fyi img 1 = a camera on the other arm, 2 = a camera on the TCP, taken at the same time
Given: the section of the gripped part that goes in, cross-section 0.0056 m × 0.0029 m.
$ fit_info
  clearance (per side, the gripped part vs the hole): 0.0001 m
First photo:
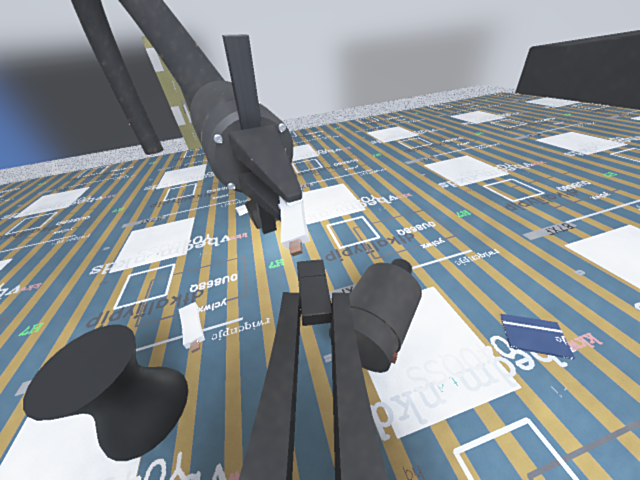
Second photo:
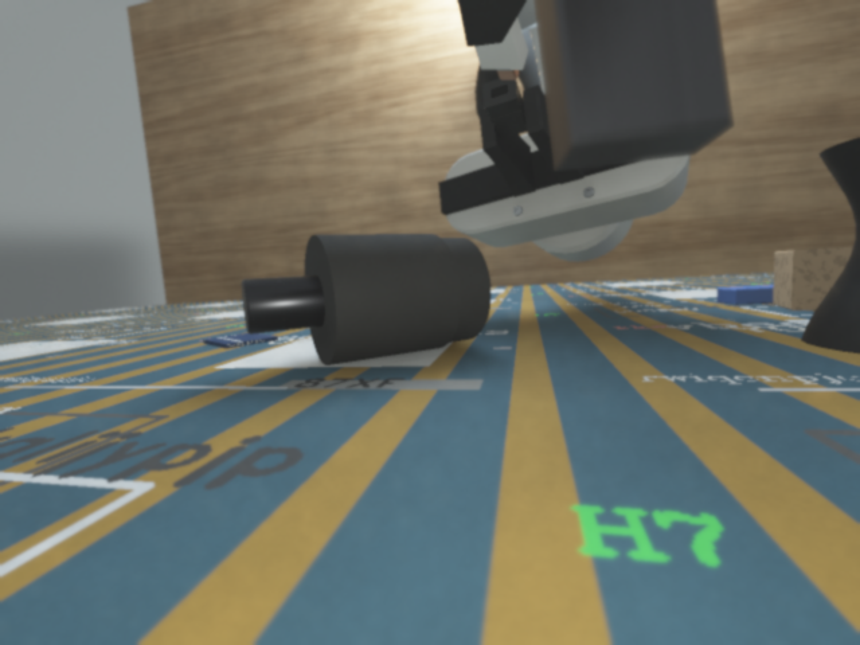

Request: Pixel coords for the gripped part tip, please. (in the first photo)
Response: (296, 253)
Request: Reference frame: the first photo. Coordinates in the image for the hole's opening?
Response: (310, 266)
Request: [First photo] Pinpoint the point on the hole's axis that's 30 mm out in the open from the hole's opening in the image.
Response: (303, 219)
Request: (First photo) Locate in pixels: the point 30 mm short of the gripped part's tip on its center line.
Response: (292, 207)
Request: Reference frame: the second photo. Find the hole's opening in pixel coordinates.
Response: (499, 91)
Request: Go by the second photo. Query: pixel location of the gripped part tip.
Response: (509, 75)
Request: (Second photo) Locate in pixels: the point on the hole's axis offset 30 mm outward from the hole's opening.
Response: (473, 29)
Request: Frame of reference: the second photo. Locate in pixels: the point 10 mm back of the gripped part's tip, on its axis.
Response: (501, 52)
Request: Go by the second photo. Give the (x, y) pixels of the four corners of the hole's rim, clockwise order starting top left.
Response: (490, 89), (507, 83), (508, 92), (491, 98)
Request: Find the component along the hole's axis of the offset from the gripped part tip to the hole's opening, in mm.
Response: 10.3 mm
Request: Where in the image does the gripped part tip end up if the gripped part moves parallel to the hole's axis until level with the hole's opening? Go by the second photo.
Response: (515, 93)
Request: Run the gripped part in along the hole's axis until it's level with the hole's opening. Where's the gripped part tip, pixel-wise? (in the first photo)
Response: (298, 271)
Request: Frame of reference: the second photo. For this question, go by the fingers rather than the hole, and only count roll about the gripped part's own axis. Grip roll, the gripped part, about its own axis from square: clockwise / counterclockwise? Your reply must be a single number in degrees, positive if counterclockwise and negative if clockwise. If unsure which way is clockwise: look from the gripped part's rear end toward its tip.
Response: -22
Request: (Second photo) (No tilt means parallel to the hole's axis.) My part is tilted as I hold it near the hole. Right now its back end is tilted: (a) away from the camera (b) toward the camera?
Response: a
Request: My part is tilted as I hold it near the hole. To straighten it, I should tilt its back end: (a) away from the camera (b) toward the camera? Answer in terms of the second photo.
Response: b
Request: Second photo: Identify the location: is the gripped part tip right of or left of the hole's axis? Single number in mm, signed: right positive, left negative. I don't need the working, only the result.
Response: 4.4
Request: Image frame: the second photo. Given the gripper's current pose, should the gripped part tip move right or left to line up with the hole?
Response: left
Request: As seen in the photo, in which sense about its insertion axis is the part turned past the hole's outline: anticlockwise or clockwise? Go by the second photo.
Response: clockwise
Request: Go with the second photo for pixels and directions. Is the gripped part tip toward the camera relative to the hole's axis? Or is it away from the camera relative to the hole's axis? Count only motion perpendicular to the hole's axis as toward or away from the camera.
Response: toward
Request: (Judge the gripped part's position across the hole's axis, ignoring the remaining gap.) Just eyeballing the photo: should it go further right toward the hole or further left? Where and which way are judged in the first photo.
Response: It should go further right.
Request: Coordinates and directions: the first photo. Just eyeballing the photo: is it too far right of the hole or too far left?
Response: It's too far left.
